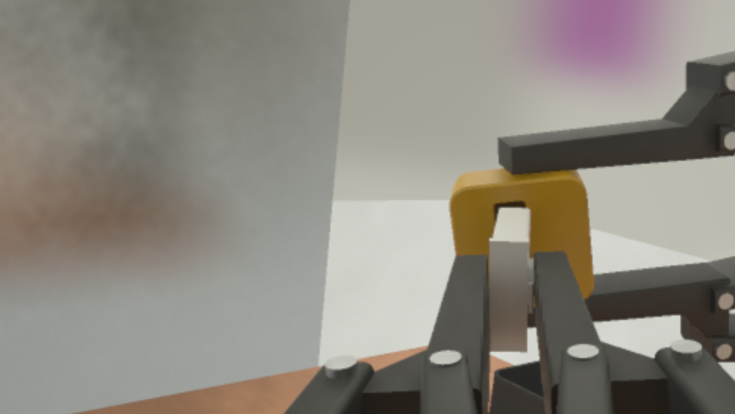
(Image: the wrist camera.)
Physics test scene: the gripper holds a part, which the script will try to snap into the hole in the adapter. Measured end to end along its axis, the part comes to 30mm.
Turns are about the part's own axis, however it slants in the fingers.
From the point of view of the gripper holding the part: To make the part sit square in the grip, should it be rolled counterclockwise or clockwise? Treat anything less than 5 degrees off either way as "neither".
neither
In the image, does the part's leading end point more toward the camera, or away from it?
Away
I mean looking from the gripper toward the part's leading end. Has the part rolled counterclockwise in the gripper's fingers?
No
